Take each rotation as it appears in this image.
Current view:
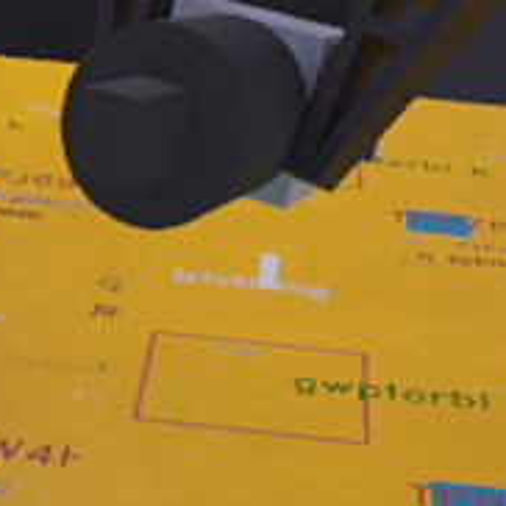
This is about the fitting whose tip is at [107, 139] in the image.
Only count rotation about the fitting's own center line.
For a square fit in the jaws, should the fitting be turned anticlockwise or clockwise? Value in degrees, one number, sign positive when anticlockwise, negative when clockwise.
-6
